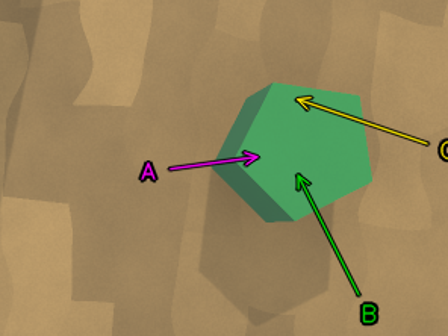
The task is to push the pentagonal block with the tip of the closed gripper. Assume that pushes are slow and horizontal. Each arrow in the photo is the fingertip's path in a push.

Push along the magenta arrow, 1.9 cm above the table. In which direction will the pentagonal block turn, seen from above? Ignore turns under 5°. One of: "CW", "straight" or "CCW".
straight
